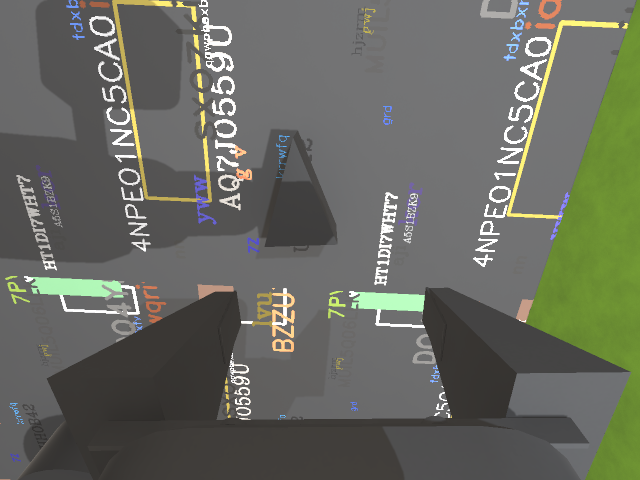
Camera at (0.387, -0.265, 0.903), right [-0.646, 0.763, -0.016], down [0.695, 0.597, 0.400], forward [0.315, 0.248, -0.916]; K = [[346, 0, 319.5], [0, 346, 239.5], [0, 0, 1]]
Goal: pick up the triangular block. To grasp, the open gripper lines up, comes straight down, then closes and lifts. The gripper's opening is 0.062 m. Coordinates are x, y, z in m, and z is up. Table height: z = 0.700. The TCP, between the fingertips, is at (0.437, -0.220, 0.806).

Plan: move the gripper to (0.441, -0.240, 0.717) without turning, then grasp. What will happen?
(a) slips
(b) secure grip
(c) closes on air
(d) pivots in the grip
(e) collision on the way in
b

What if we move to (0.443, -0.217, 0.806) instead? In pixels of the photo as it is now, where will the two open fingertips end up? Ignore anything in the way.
(237, 322) and (417, 319)

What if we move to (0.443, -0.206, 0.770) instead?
(276, 287) and (415, 285)

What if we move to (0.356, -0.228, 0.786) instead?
(382, 92) and (585, 85)

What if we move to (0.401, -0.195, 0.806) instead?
(368, 279) and (563, 276)
